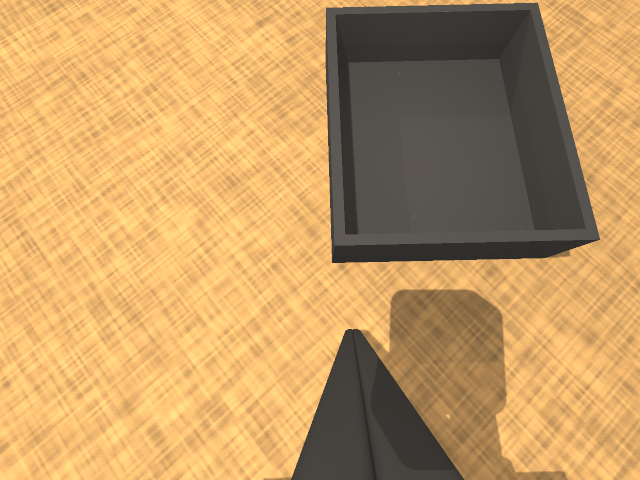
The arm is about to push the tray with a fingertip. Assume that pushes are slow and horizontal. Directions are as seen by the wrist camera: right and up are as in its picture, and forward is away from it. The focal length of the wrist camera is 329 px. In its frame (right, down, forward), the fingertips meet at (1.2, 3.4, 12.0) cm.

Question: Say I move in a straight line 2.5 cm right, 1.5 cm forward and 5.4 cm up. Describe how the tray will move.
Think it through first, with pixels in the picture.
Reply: The push goes from (352, 332) to (410, 190).
In the picture, it goes mostly up.
The center of mass is at (431, 138). Projected to the push's height, it's at (437, 129).
The push's line passes through the center of mass.
Pushing up, through the center of mass, slides it with almost no turn.
Answer: It slides along with almost no turn.
